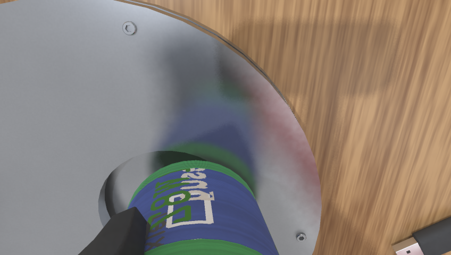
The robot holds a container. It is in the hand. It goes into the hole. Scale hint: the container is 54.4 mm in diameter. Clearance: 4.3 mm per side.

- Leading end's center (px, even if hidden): [193, 219]
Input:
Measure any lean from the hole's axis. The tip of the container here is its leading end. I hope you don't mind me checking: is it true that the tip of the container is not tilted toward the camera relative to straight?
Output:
Yes
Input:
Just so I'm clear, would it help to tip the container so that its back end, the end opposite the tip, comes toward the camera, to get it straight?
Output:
No
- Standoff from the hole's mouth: 5 mm
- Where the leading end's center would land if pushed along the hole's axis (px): [194, 212]
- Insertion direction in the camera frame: [0.00, -0.40, 0.92]
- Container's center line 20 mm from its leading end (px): [194, 249]
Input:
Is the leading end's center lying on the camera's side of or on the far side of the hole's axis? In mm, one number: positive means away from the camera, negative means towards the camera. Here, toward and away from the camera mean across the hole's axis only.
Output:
-3
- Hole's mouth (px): [171, 214]
